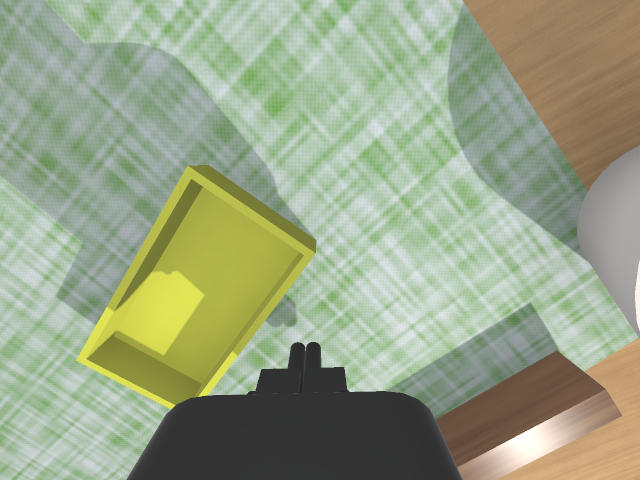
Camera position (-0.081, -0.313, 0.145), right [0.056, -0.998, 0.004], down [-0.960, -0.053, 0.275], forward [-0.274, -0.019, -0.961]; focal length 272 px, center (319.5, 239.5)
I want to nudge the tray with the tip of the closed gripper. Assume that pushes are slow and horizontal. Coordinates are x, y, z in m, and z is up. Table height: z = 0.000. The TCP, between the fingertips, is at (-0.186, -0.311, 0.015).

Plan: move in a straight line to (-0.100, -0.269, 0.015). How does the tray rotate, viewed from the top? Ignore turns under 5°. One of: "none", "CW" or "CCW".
CCW
